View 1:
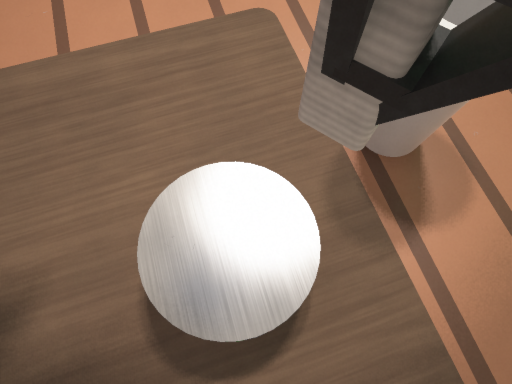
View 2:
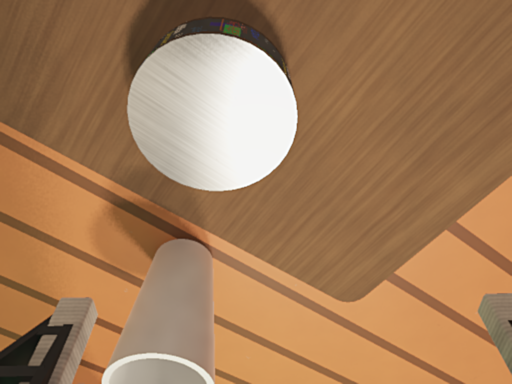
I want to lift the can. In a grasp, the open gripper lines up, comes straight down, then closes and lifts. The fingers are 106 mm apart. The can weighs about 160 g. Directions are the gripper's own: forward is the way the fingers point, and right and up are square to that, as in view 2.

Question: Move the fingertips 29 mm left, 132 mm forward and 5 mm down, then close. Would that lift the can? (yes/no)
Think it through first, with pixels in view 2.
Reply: Open fingertips: (118, 122) and (316, 119)
Their height above the table: 23 mm
Way in: clear.
The fingers overlap it by 12 mm from their tips.
Width at the pads: 83 mm
Once gripped, the pads press on it about 5° from head-on.
Weight: about 160 g
Center of mass: (215, 106), 6 mm horizontally from the middle of where it's gripped
The pads can hold that.
Answer: yes

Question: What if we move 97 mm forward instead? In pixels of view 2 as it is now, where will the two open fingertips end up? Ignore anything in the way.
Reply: (160, 143) and (389, 140)

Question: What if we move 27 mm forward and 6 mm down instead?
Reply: (124, 256) and (440, 253)

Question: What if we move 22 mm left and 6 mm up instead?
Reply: (10, 292) and (403, 288)

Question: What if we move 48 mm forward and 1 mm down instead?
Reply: (136, 206) and (423, 203)

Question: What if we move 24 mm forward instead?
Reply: (118, 248) and (447, 245)
